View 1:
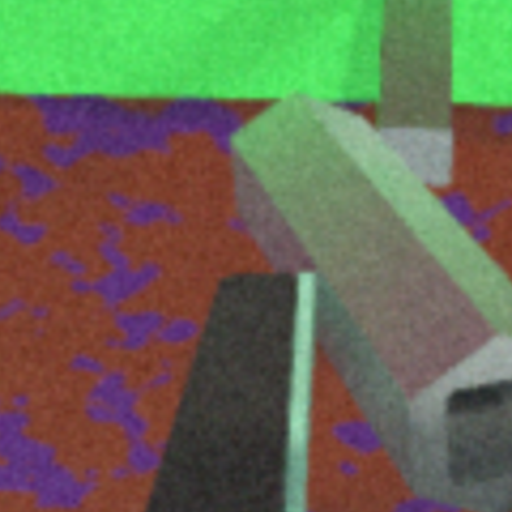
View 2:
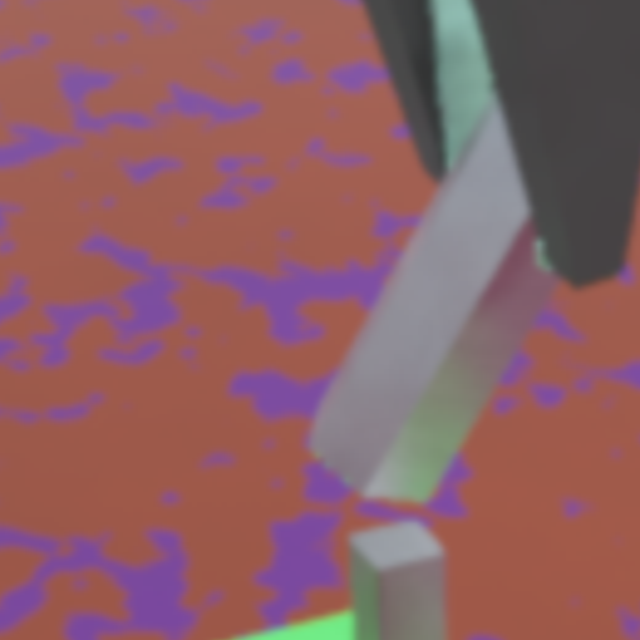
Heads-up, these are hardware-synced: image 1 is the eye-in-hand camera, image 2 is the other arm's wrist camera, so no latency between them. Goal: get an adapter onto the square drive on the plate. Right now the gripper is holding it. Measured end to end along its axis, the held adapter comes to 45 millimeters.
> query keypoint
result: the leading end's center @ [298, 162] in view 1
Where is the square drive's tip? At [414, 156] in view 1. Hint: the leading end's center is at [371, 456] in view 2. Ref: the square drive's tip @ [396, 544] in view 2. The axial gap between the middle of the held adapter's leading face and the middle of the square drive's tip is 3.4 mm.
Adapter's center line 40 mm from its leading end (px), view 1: [468, 387]
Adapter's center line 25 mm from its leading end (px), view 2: [500, 232]
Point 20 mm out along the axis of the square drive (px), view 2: [390, 326]
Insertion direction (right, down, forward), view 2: [-0.01, 0.84, 0.55]
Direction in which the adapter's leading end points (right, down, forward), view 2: [-0.47, 0.67, 0.58]
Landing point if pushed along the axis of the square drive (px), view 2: [372, 490]
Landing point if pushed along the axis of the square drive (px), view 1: [300, 135]
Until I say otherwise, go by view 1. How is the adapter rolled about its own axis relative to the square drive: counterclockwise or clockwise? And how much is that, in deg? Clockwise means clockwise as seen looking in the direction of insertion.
0°
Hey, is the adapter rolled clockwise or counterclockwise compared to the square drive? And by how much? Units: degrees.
0°
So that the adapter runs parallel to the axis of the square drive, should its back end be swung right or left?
Left
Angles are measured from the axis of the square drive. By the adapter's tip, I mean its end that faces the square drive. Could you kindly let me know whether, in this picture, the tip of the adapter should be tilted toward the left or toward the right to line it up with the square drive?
The tip should be tilted toward the right.
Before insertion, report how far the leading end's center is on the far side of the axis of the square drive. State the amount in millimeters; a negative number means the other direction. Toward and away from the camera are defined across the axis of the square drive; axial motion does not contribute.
-1.8
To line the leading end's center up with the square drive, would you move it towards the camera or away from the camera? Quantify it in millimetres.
Away, 1.8 mm
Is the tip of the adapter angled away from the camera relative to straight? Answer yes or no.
yes
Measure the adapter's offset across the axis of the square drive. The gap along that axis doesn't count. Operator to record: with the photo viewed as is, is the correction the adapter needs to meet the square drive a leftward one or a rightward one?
Rightward
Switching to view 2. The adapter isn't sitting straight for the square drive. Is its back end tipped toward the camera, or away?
Toward
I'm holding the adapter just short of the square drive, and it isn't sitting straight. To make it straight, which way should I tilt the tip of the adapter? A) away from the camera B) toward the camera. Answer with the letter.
B
